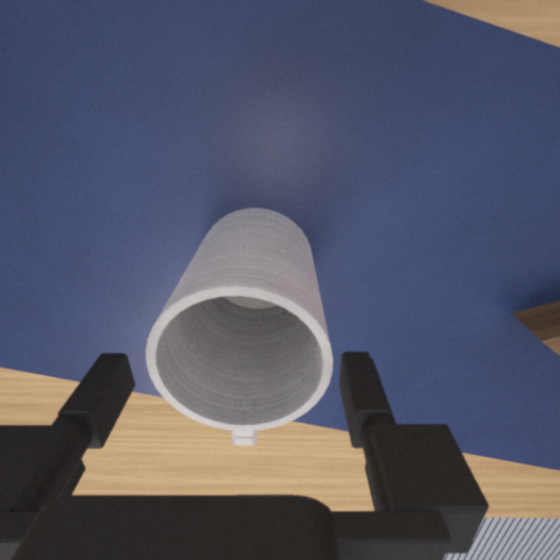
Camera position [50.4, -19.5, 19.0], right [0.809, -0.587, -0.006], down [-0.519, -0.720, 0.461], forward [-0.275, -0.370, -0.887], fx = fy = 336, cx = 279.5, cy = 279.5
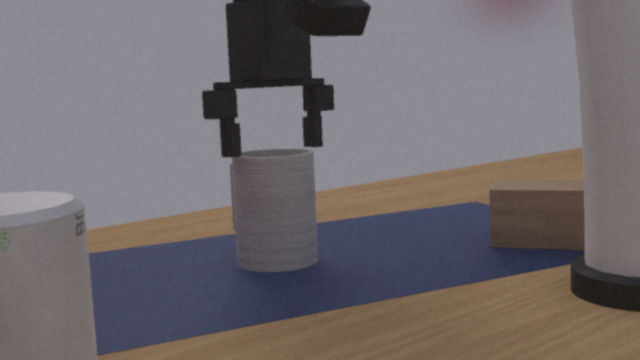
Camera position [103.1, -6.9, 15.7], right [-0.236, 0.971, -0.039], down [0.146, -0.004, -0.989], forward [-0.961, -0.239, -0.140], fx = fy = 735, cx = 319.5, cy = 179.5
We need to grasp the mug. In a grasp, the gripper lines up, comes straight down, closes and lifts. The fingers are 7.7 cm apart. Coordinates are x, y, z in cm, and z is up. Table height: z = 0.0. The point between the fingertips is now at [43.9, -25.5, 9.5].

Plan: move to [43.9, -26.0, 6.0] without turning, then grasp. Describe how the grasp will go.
It's held firmly, and lifts cleanly.

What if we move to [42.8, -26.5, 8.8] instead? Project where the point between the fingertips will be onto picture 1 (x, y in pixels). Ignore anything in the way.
[233, 385]

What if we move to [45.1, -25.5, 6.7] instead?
[265, 311]
